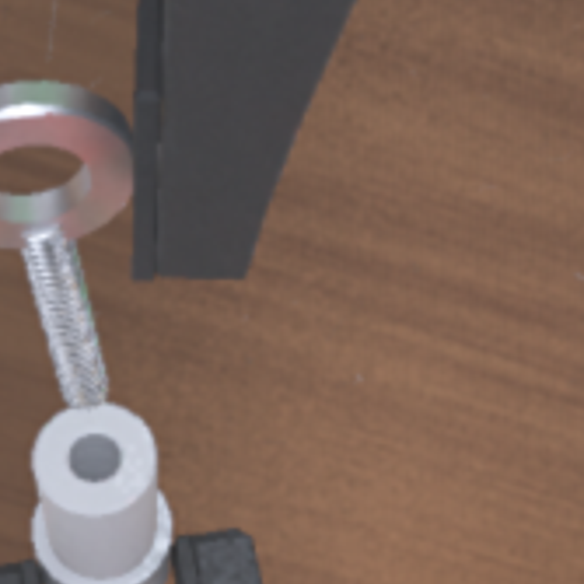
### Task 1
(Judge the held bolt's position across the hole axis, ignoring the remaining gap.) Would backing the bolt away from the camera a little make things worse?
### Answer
Yes

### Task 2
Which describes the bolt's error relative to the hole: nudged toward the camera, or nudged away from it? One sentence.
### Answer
It's nudged away from the camera.

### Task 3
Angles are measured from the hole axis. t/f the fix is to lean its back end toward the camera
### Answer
true

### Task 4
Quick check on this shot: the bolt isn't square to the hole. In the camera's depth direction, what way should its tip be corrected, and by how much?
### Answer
Away from the camera, 4°

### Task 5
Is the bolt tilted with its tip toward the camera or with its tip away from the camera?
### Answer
It's tilted 4° with its tip toward the camera.

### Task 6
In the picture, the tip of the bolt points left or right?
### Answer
right

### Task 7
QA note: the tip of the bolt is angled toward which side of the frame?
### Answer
Right
